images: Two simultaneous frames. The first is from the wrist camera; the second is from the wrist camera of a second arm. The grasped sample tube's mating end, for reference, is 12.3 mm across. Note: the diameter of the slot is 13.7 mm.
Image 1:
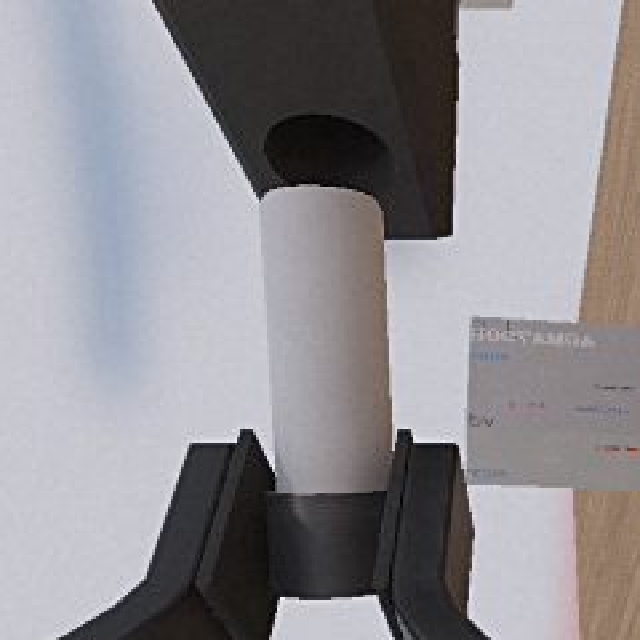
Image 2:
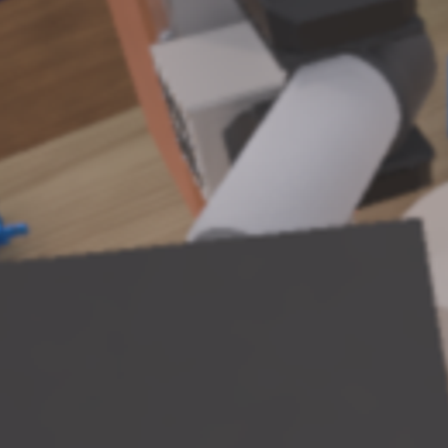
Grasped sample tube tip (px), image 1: (321, 200)
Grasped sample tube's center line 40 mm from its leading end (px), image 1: (342, 580)
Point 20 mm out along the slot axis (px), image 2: (258, 187)
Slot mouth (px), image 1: (331, 160)
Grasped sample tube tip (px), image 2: (242, 274)
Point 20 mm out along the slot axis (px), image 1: (317, 326)
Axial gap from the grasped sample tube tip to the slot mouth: 0.006 m

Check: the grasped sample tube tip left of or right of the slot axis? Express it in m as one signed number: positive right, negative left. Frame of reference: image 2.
-0.002

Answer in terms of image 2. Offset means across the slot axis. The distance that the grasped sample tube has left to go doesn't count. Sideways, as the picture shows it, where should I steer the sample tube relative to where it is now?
Further right

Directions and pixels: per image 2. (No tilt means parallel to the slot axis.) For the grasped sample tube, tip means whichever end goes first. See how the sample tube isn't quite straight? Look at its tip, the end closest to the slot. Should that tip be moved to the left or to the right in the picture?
Right

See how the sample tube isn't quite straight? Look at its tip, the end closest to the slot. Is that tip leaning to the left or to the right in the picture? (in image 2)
Left
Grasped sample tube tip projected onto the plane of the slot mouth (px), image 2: (243, 318)
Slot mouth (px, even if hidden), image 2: (262, 317)
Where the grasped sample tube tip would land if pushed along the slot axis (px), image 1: (325, 149)
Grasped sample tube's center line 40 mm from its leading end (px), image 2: (375, 57)

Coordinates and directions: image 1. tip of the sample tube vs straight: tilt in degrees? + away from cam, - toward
-22°
